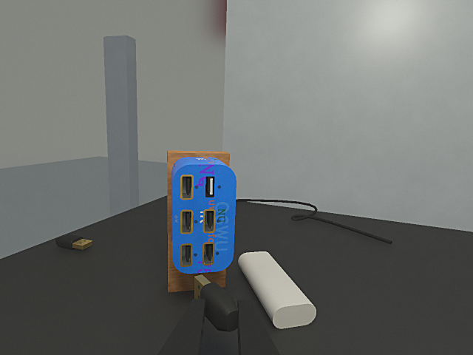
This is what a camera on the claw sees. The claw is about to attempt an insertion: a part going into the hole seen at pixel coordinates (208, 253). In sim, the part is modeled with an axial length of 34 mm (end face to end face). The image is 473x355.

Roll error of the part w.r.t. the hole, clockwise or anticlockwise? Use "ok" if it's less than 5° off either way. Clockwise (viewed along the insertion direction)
ok
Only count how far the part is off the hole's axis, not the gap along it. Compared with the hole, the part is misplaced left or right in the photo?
Left
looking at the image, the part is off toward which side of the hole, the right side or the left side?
the left side
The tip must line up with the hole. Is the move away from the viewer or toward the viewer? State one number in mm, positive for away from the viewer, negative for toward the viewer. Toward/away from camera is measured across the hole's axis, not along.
-1.7
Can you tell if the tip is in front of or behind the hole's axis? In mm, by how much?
1.7 mm behind
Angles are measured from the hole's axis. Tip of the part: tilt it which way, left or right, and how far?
20° to the right
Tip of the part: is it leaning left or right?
Left.
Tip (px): (198, 286)
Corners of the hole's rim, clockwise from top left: (204, 244), (213, 243), (212, 263), (203, 263)
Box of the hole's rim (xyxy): [203, 243, 213, 263]
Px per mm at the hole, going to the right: 1.7
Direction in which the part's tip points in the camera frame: [-0.54, -0.14, 0.83]
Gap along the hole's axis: 28.5 mm
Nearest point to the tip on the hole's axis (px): (216, 277)
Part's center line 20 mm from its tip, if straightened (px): (202, 309)
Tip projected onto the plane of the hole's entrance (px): (193, 261)
